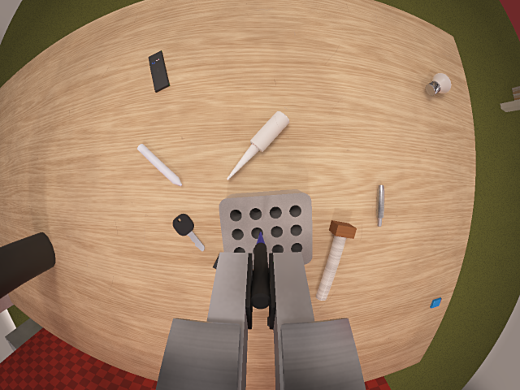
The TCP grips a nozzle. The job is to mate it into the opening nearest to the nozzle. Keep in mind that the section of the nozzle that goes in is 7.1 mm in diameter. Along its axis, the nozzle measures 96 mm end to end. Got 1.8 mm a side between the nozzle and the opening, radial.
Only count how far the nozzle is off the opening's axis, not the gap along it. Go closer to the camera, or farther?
Farther.
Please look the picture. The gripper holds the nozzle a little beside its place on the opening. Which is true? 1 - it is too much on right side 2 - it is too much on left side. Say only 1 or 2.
1
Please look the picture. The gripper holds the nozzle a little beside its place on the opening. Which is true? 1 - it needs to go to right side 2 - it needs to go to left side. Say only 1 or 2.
2
